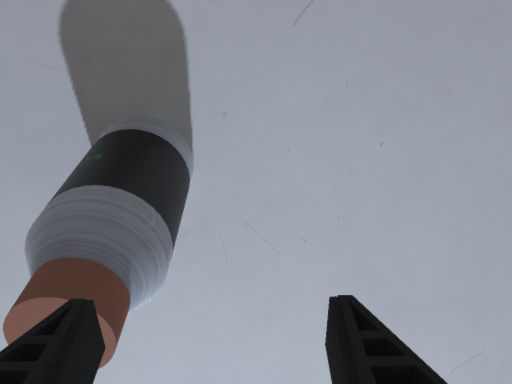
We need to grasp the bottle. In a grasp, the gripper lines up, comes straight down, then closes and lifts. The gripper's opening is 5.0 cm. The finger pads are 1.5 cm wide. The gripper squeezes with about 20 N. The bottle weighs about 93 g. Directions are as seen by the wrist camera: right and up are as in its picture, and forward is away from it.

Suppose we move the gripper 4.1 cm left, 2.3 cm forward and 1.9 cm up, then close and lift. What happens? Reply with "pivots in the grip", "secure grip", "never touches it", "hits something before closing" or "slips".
slips

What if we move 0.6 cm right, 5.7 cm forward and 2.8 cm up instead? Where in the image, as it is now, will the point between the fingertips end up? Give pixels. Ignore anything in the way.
(245, 193)
